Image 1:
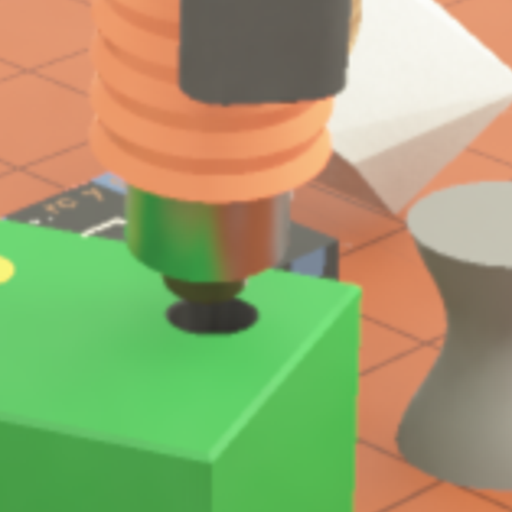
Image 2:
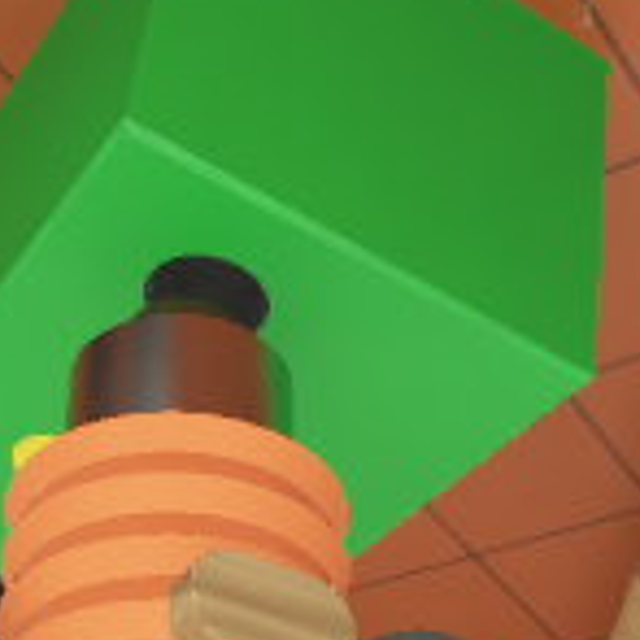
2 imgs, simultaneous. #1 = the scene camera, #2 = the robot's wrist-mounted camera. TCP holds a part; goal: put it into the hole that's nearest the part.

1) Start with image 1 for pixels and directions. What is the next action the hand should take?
Tilt the part's back end 7° away from the camera, pivoting on its tip. Move the part 0.001 m right and 0.001 m toward the camera. Then guide it straight in.
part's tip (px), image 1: (204, 281)
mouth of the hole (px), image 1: (212, 314)
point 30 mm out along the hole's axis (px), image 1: (214, 50)
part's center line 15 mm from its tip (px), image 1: (209, 159)
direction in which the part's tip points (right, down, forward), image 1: [-0.05, 0.79, 0.61]
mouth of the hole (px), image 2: (206, 300)
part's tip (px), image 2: (182, 335)
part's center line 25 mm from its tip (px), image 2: (174, 607)
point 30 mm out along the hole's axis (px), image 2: (145, 624)
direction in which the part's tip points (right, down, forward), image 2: [0.00, -0.87, 0.49]
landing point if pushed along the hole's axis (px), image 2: (188, 303)
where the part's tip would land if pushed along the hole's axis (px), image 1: (204, 309)
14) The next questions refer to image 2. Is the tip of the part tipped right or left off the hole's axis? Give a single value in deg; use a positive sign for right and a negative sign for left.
-7
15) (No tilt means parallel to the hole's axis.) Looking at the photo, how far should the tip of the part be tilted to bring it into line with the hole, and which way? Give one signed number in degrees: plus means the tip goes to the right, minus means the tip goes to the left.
7°
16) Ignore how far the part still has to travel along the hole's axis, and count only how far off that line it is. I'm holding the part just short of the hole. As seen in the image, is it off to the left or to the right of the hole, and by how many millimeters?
To the left, 1 mm
